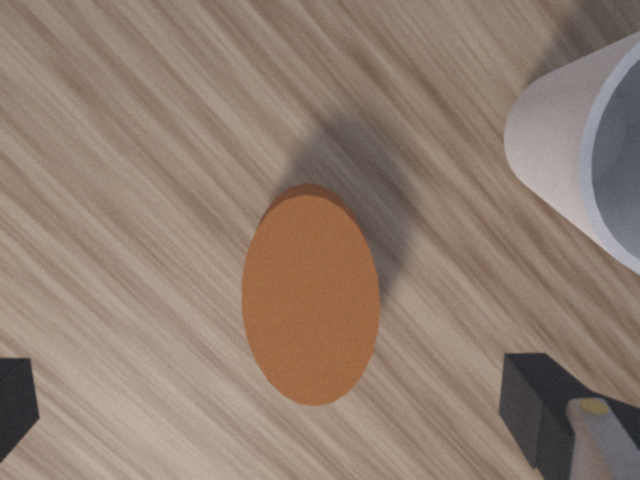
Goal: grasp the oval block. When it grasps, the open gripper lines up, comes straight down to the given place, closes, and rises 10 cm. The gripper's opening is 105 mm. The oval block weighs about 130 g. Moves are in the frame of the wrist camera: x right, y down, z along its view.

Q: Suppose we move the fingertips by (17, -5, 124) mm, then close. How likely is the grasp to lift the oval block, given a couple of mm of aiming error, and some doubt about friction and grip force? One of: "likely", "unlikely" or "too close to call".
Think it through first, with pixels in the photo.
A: Open fingertips: (220, 301) and (445, 299)
Their height above the table: 12 mm
Way in: clear.
The fingers overlap it by 20 mm from their tips.
Width at the pads: 58 mm
Once gripped, the pads press on it head-on.
Weight: about 130 g
Center of mass: (311, 292), 5 mm horizontally from the middle of where it's gripped
The pads can hold that.
Answer: likely
